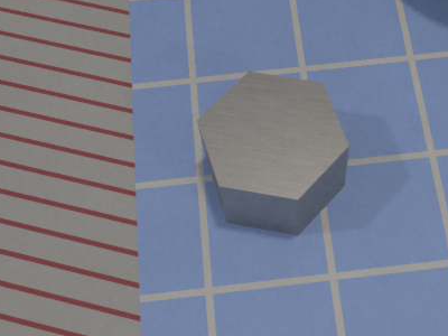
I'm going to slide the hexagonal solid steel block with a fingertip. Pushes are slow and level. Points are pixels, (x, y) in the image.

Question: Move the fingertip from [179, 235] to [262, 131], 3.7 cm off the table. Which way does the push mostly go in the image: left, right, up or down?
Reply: up

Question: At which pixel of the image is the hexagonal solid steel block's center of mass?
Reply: [274, 154]

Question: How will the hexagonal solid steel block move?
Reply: It slides, and turns clockwise by about 15° (seen from above).
